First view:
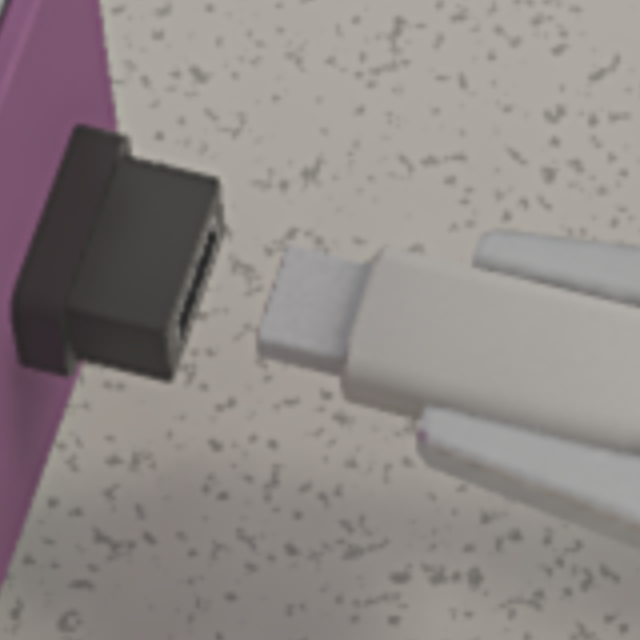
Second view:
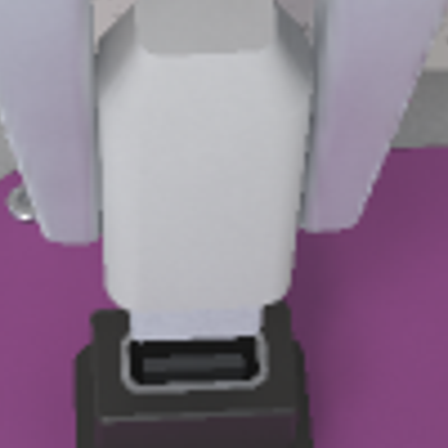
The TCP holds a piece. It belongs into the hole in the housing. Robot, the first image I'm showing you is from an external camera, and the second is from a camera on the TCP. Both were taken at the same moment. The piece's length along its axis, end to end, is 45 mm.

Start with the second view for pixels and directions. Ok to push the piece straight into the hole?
Yes. It's lined up and straight, so push it straight in.
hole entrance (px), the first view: [196, 281]
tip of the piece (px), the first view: [271, 300]
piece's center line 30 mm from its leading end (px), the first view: [553, 370]
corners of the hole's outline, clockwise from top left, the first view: [213, 219], [215, 243], [180, 343], [177, 320]
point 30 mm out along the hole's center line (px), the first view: [476, 350]
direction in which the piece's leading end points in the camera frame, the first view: [-0.96, -0.23, 0.16]
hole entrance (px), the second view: [193, 358]
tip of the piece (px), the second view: [195, 317]
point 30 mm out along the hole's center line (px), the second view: [199, 190]
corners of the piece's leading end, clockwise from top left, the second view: [129, 298], [257, 291], [261, 337], [131, 343]
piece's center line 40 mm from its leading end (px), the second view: [203, 60]
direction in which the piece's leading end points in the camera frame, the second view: [0.03, 0.46, 0.89]
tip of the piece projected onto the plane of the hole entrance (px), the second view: [193, 358]
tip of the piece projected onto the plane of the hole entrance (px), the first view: [196, 281]
